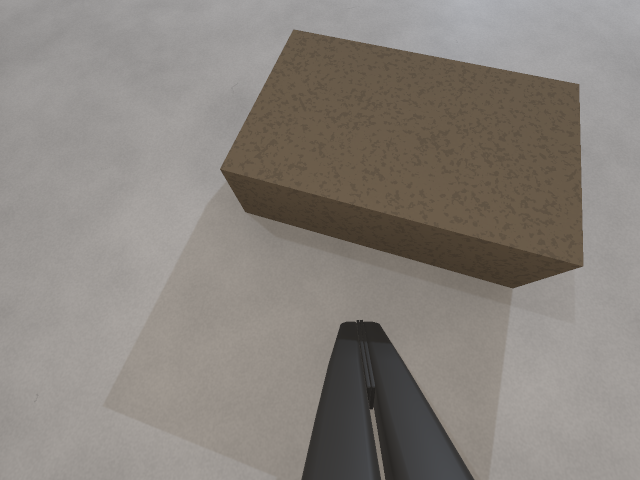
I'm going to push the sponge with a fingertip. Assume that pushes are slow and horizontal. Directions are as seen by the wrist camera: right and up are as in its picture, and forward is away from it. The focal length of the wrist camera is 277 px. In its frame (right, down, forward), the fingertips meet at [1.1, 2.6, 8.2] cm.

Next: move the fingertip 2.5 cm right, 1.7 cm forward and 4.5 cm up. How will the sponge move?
It slides, and turns counterclockwise by about 20° (seen from above).

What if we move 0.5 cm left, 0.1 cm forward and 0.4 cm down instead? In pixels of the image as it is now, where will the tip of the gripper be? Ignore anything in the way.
[343, 342]
